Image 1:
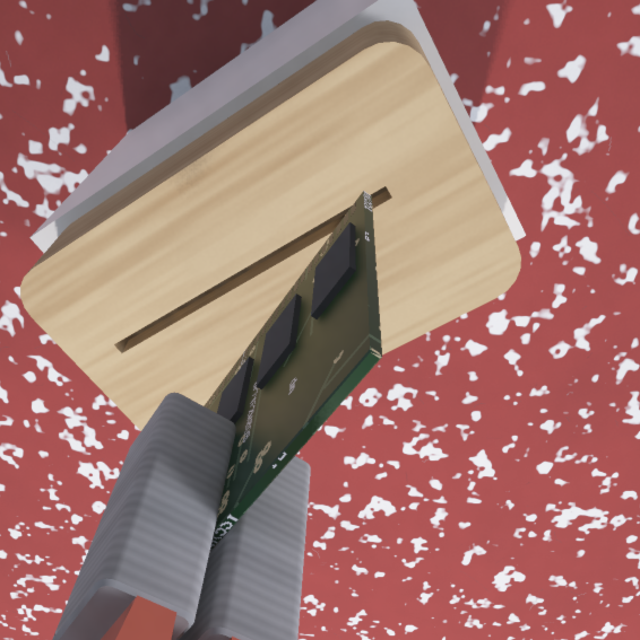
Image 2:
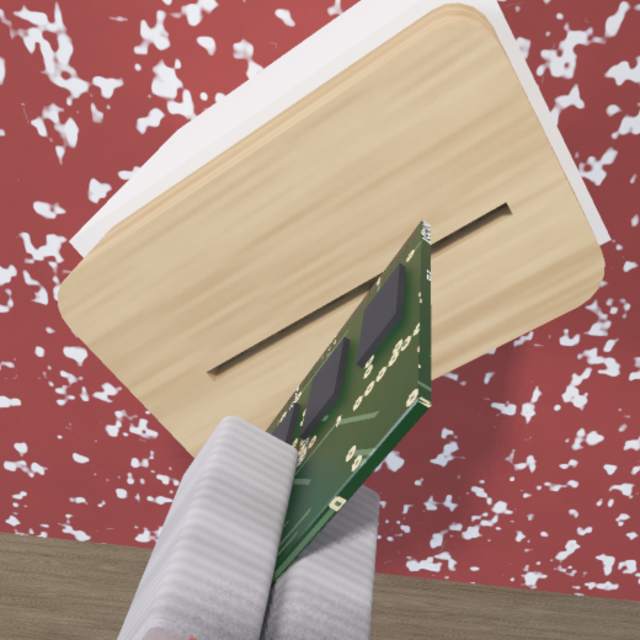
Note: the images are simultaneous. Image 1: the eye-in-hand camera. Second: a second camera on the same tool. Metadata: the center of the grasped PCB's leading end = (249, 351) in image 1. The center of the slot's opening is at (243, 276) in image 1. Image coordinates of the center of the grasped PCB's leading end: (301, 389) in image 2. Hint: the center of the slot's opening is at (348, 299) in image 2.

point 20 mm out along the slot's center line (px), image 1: (230, 321)
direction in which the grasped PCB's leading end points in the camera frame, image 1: [0.02, -0.59, 0.81]
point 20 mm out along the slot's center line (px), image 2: (339, 348)
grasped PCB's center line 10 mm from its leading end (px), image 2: (293, 423)
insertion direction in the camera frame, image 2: [0.02, -0.58, 0.81]
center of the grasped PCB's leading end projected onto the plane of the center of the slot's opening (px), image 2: (323, 302)
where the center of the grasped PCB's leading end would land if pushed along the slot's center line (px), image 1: (267, 273)
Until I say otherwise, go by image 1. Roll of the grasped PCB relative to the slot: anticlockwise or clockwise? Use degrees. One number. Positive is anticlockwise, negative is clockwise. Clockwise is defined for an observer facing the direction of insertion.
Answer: +23
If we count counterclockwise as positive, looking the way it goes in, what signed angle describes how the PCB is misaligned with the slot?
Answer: 23°
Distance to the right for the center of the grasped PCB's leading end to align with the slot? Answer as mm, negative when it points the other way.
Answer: -4.7
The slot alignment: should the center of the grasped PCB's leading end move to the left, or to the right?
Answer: left
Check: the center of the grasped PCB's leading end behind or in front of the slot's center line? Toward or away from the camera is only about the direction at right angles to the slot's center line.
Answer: in front
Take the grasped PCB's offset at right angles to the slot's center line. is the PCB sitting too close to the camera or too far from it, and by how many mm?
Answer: too close to the camera, 2.2 mm
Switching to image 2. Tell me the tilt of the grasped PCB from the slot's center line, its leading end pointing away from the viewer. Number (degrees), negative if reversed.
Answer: 0
